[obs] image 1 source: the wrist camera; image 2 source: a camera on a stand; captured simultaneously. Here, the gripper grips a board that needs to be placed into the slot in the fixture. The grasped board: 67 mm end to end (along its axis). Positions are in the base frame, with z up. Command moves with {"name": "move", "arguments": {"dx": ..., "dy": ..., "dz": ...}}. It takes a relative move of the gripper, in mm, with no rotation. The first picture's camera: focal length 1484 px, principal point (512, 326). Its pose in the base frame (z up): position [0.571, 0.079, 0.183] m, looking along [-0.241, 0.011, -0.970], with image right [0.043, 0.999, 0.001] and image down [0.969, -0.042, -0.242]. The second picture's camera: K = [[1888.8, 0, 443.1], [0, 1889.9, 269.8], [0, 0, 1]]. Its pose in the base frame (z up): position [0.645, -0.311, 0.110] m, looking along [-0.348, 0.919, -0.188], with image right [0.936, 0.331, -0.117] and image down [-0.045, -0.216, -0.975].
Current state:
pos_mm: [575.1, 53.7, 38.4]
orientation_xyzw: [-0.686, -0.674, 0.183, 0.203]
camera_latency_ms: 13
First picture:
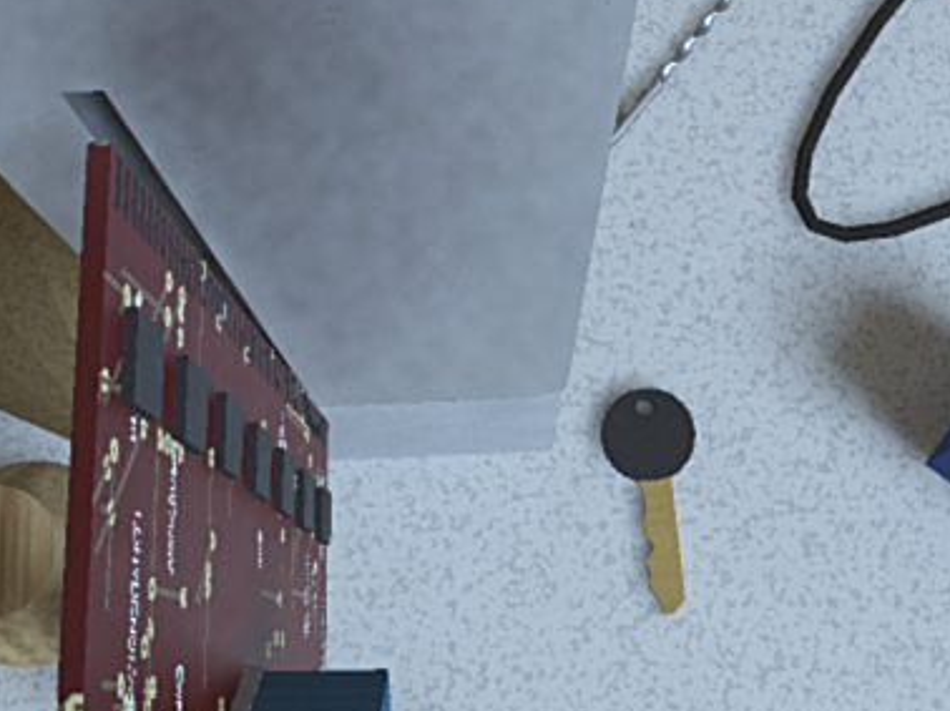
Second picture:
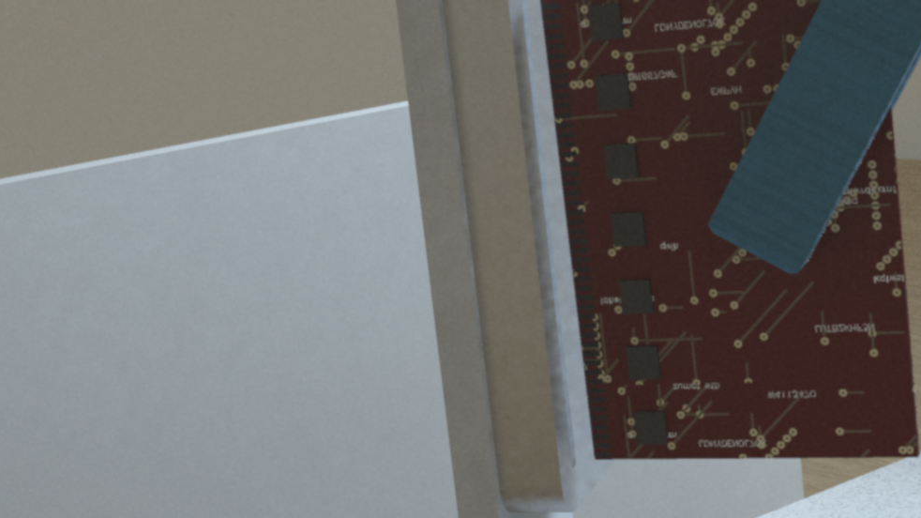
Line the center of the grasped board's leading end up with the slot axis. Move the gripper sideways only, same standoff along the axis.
{"name": "move", "arguments": {"dx": 0.0, "dy": -2.2, "dz": 0.1}}

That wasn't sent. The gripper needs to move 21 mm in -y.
{"name": "move", "arguments": {"dx": 0.0, "dy": -21.0, "dz": 0.0}}
